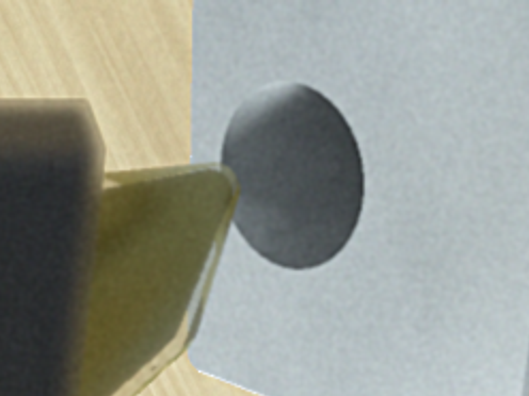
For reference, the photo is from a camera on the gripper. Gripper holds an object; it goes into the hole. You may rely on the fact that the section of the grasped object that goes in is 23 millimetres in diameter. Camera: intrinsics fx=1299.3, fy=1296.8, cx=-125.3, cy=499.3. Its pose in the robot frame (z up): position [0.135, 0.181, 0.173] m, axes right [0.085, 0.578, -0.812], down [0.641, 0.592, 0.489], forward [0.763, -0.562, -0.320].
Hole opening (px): [288, 177]
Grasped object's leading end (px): [217, 185]
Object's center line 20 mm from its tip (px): [113, 271]
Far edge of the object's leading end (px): [199, 191]
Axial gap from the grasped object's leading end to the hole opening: 18.5 mm
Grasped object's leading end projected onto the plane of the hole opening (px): [331, 151]
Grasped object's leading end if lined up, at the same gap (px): [177, 211]
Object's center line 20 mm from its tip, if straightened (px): [80, 225]
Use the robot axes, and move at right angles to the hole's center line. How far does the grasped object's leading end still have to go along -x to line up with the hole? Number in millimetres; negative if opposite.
-6.0
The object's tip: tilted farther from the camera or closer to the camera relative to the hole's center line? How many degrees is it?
Farther, 6.7 deg
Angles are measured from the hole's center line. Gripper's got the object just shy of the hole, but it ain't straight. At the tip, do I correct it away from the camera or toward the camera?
Toward
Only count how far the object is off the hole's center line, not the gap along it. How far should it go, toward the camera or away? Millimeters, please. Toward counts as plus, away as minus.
-7.6 mm
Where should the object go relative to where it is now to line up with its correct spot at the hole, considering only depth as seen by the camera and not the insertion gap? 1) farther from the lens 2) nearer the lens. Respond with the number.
1
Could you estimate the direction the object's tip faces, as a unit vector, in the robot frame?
[0.04, -0.20, -0.98]
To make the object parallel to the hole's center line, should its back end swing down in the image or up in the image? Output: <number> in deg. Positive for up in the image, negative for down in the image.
+16.3
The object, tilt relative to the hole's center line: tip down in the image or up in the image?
Up
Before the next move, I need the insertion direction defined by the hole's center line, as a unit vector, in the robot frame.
[0.19, 0.06, -0.98]
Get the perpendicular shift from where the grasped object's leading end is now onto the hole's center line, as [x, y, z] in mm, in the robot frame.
[6.0, -4.8, 0.8]
